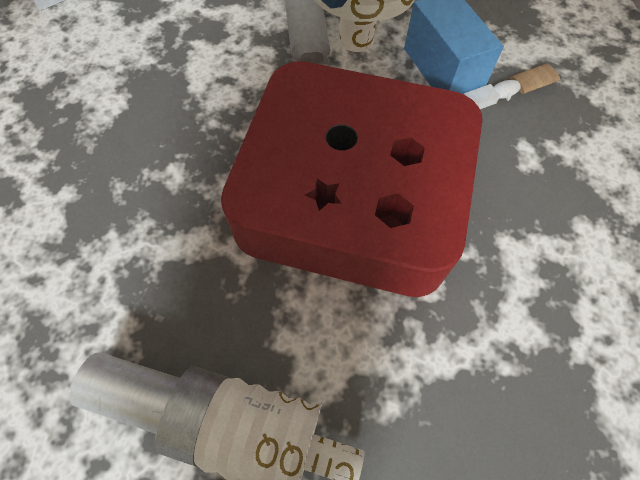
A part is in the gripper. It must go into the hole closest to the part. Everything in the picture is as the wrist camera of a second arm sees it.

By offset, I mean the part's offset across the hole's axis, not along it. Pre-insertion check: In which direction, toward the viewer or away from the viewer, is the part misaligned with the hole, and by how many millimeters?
Away from the viewer, 1 mm
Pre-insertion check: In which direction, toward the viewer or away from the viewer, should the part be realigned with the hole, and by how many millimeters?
Toward the viewer, 1 mm
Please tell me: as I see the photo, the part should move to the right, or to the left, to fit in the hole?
To the left
